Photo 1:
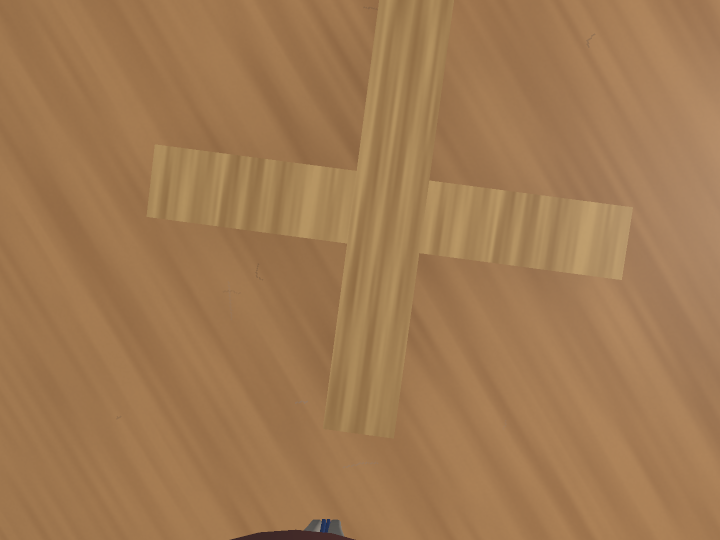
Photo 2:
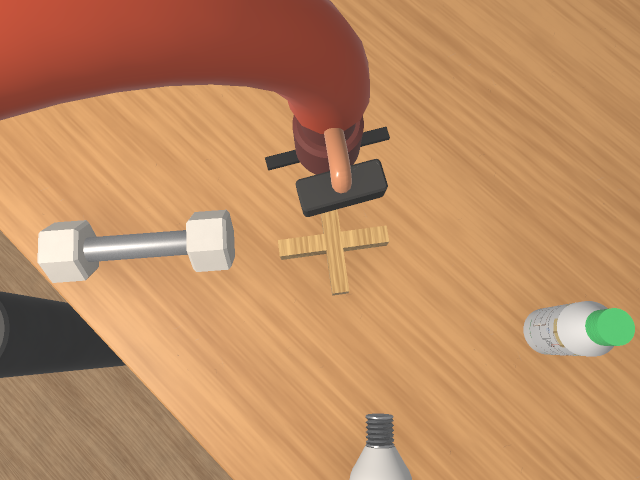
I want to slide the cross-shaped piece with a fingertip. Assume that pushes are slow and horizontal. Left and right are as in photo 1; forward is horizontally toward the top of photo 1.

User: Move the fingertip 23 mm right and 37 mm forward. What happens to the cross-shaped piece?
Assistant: It slides, and turns counterclockwise by about 10° (seen from above).

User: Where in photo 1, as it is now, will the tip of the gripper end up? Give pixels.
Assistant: (423, 377)

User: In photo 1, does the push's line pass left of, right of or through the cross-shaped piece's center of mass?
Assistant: Right of it

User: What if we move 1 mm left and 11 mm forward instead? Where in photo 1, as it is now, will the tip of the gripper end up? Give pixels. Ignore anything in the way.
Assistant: (322, 487)

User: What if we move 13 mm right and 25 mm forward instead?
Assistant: (382, 427)
